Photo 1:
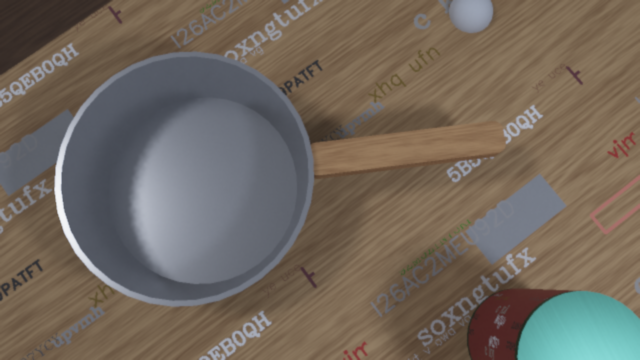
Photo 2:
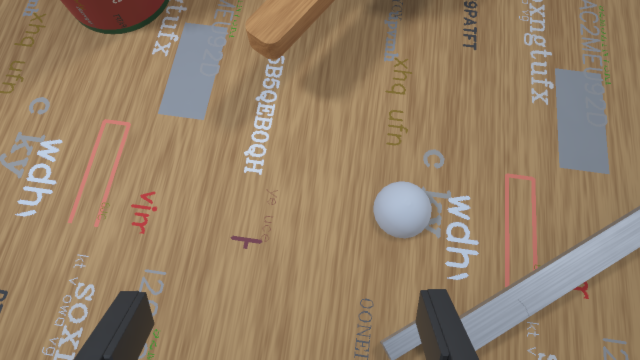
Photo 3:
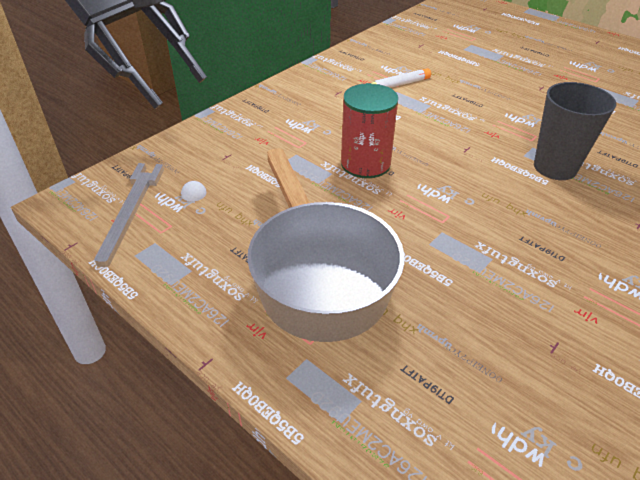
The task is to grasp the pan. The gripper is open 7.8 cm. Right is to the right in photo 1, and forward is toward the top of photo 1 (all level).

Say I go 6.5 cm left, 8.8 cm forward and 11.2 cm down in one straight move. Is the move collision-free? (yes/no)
no
